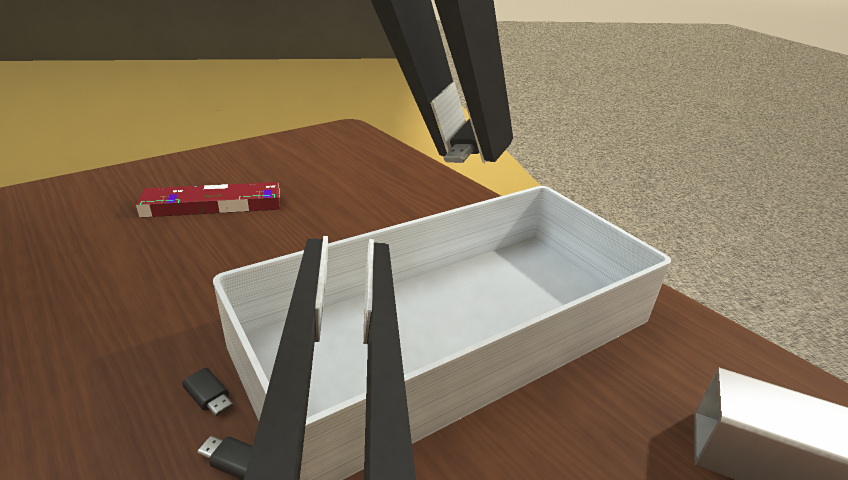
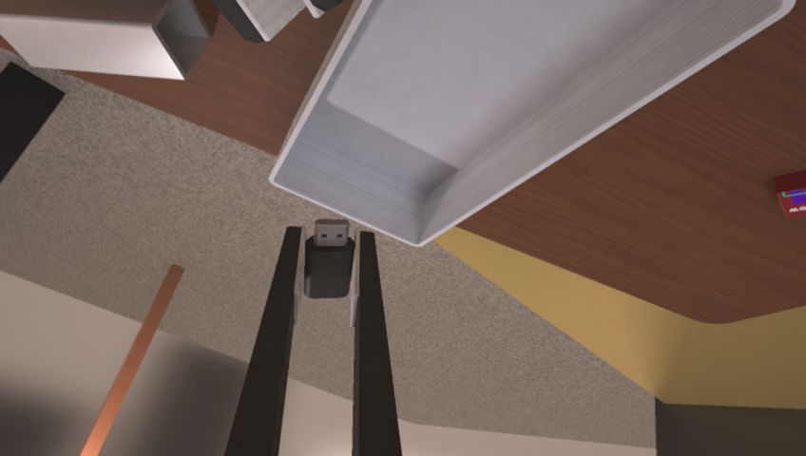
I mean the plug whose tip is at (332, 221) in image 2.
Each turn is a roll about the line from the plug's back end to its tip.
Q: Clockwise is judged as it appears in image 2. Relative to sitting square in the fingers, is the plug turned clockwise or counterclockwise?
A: counterclockwise
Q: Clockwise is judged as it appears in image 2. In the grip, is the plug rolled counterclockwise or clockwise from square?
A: counterclockwise
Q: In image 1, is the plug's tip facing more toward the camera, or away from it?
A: toward
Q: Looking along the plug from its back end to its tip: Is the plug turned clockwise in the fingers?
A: yes
